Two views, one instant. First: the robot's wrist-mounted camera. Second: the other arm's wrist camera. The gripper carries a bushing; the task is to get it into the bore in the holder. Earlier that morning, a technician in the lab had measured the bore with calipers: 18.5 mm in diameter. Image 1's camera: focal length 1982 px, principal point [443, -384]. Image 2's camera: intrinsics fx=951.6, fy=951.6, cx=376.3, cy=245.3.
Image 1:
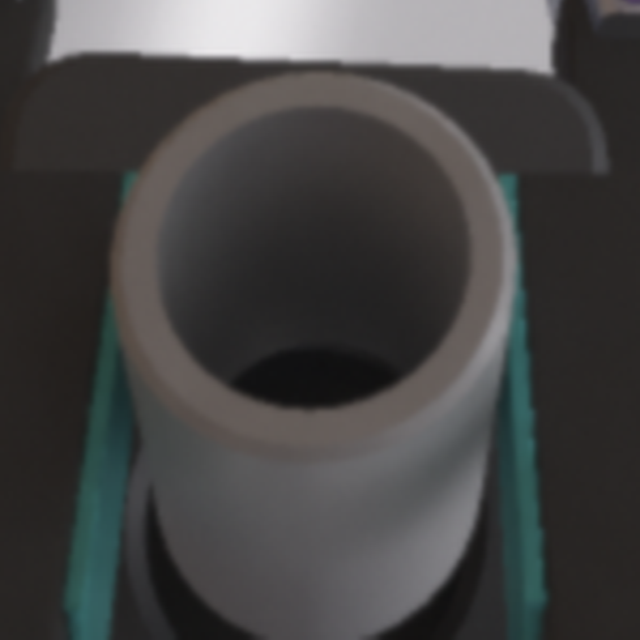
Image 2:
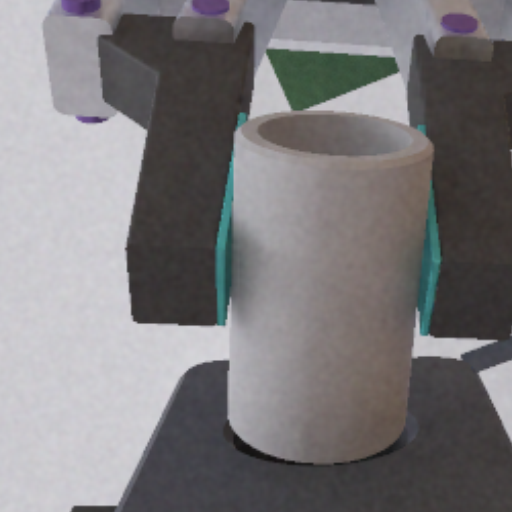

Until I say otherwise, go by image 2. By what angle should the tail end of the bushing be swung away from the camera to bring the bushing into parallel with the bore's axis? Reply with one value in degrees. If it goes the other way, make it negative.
11
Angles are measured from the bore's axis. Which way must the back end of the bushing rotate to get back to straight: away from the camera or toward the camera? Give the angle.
Away from the camera, 11°
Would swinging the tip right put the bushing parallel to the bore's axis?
yes
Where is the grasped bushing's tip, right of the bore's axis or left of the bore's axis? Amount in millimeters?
0 mm
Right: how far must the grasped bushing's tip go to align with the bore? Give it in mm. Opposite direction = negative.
0
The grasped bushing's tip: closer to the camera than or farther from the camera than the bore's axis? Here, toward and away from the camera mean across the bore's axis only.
closer
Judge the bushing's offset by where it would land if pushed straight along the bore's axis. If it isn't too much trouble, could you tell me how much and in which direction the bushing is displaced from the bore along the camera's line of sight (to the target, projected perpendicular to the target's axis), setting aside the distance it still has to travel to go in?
2 mm toward the camera
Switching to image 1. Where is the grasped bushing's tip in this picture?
[319, 468]
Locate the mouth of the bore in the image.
[308, 517]
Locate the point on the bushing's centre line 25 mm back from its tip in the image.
[315, 289]
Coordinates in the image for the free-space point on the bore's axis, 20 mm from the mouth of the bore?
[330, 474]
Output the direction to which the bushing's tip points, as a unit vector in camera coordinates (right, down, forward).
[-0.04, 0.66, 0.75]
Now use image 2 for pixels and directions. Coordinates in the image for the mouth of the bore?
[321, 425]
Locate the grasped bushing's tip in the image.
[317, 411]
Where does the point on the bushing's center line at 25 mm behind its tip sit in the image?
[332, 179]
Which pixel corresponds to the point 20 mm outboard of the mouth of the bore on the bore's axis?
[319, 238]
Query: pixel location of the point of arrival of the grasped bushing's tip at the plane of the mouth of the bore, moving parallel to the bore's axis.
[317, 434]
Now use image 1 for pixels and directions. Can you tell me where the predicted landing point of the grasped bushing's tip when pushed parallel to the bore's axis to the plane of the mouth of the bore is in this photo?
[316, 473]
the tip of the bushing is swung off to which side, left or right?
right
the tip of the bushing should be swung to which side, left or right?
left
